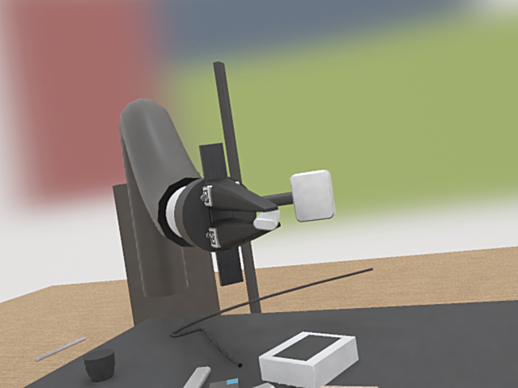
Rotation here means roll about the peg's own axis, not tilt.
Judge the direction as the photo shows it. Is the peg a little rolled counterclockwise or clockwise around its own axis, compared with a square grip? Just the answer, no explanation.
Clockwise

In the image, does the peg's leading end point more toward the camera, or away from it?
Toward
